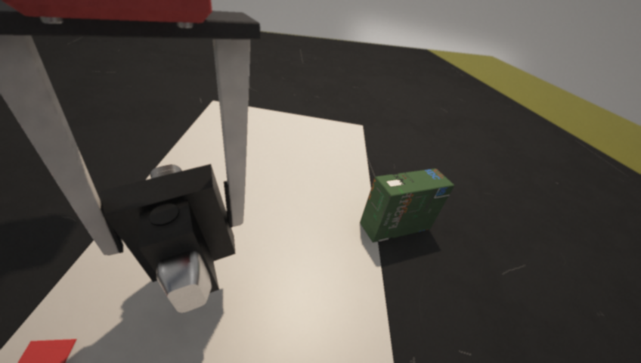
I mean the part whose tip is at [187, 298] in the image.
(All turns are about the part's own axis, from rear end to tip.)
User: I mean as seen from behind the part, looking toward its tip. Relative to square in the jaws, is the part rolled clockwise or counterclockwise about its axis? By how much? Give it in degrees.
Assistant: clockwise, 8°
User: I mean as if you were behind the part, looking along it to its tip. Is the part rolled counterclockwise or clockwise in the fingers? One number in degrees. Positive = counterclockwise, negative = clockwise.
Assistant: -8
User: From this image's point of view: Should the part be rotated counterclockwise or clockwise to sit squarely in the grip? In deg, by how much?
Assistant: clockwise, 8°
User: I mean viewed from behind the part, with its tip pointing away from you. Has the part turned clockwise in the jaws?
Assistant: yes
